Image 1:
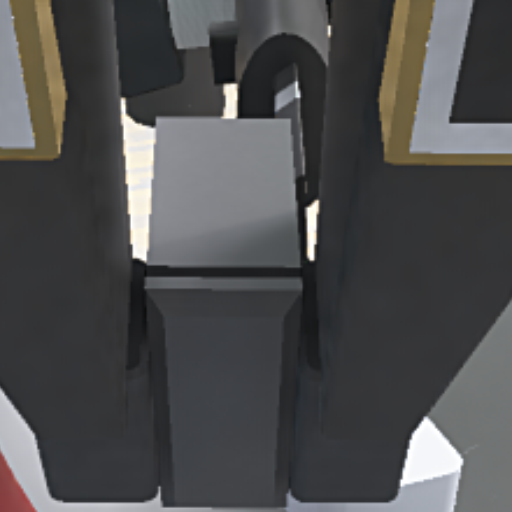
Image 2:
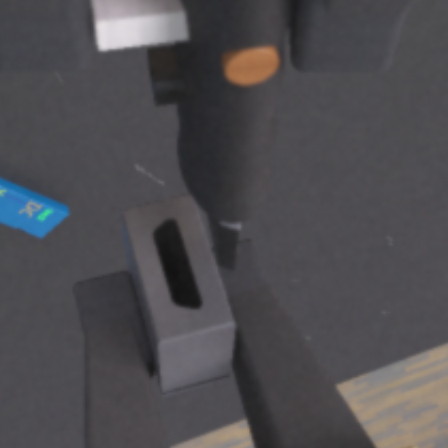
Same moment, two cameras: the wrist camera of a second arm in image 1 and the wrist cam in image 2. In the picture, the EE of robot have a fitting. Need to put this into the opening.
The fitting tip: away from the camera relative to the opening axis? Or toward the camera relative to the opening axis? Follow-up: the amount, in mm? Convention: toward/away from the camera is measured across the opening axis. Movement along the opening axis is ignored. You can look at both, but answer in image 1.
Away, 2.3 mm
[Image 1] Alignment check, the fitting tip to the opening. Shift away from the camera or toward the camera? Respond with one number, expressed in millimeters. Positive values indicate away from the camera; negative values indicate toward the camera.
-2.3
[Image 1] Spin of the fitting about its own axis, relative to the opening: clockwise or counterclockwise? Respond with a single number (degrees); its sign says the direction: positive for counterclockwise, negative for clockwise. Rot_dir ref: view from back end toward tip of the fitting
-6.3
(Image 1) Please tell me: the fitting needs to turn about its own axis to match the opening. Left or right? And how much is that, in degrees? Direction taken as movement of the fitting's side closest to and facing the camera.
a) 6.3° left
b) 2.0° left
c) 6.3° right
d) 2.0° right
c
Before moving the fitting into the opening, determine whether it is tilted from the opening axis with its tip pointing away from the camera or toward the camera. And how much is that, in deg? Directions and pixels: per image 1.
0.0°
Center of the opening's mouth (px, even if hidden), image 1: [223, 237]
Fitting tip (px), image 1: [295, 239]
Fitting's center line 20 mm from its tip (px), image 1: [287, 125]
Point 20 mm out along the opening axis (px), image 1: [223, 119]
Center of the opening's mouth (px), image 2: [175, 264]
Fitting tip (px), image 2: [218, 232]
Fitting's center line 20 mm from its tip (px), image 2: [223, 153]
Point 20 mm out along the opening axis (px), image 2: [173, 191]
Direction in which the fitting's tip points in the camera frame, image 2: [-0.02, 0.47, 0.88]
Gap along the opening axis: 2.8 mm
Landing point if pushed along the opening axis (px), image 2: [218, 241]
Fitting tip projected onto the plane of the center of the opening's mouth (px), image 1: [296, 257]
